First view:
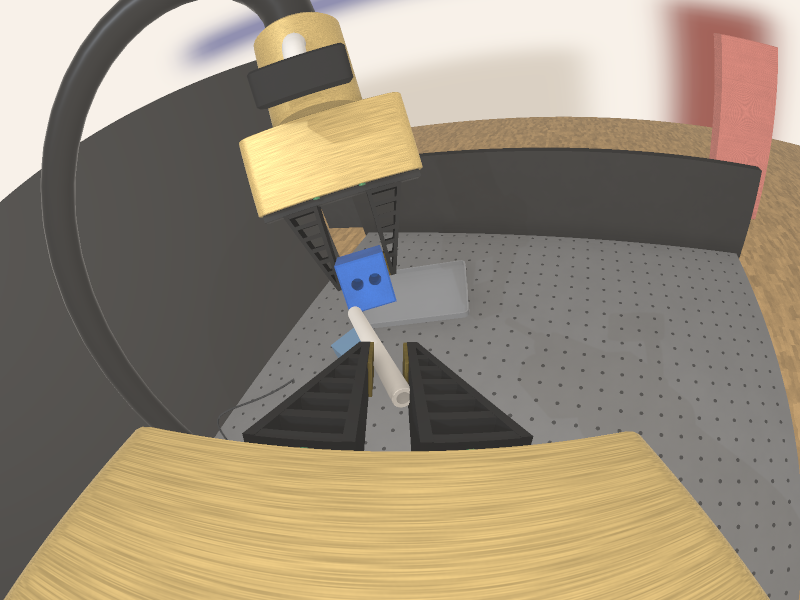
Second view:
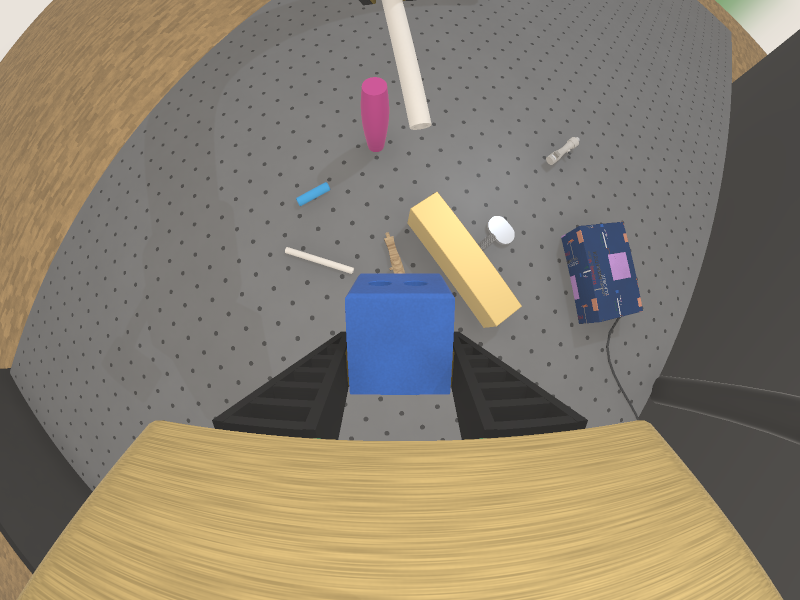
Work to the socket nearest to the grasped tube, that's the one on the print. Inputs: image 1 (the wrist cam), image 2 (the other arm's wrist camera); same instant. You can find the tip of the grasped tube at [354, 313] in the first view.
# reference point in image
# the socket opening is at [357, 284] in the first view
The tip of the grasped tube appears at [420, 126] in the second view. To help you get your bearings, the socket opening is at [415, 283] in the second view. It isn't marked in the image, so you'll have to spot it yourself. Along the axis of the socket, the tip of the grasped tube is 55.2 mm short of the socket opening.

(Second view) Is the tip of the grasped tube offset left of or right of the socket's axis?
Right

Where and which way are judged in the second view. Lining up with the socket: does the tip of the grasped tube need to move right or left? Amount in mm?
1.5 mm left
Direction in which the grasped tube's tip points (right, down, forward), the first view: [-0.30, -0.29, 0.91]
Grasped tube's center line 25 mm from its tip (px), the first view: [364, 330]
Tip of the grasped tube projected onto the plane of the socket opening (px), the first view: [355, 286]
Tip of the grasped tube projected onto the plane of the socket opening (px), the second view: [420, 282]
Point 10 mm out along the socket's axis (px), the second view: [415, 254]
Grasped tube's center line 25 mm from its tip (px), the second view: [407, 64]

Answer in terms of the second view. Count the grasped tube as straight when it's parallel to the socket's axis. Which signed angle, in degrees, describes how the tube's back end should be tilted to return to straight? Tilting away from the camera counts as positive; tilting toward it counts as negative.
-3°

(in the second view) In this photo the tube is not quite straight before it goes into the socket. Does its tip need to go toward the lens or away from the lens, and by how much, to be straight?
Away from the lens, 3°

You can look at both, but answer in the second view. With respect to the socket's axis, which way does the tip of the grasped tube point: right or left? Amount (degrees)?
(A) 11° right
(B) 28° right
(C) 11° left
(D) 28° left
A

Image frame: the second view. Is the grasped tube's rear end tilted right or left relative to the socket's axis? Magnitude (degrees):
11° left

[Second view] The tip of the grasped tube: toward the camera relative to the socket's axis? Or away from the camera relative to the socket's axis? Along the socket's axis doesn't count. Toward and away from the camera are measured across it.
Away

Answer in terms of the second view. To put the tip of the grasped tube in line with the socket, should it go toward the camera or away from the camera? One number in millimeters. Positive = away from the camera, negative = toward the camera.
-1.1

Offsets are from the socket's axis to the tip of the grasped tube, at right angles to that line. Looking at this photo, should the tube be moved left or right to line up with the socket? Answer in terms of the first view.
It should be moved right.

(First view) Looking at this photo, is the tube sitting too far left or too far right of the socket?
It's sitting too far left.
